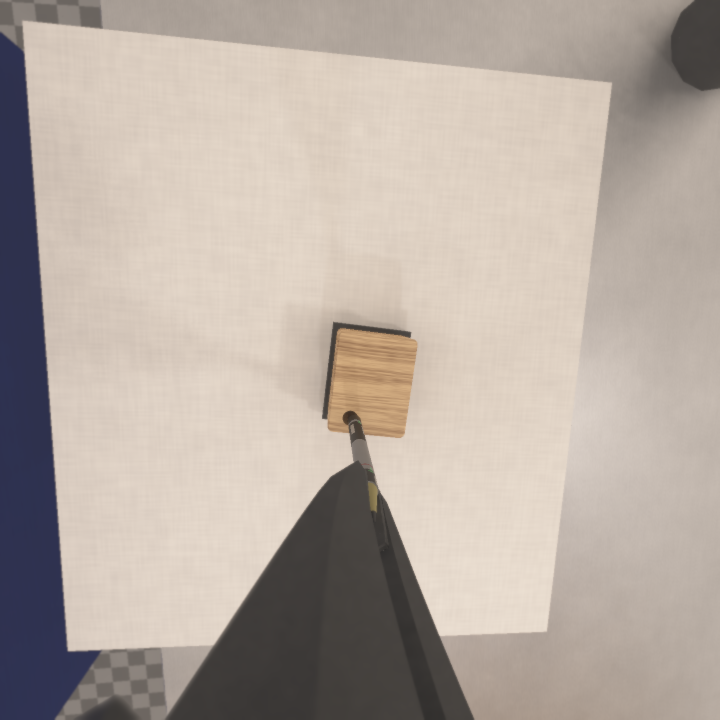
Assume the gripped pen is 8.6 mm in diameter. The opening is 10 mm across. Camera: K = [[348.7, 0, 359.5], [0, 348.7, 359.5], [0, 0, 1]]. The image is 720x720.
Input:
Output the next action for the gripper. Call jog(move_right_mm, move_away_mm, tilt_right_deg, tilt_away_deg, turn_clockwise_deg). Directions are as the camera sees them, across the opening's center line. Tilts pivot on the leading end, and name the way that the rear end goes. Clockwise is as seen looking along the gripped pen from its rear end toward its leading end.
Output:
jog(-2.2, -1.6, 0, -1, 0)
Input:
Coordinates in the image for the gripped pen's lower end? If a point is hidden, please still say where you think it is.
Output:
(354, 420)
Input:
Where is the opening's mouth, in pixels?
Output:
(350, 418)
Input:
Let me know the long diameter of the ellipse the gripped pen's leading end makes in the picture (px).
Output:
10 px
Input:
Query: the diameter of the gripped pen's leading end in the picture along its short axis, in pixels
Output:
10 px
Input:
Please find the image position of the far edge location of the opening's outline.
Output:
(351, 425)
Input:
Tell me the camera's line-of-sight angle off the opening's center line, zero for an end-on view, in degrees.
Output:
17.1°
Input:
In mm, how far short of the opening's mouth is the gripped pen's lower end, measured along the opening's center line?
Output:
1.7 mm
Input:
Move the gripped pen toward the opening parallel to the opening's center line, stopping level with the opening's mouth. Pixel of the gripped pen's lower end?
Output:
(353, 419)
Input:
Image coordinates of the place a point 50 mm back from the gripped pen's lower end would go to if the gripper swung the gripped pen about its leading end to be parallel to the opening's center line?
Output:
(360, 450)
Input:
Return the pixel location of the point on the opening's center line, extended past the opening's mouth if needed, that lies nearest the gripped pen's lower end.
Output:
(350, 418)
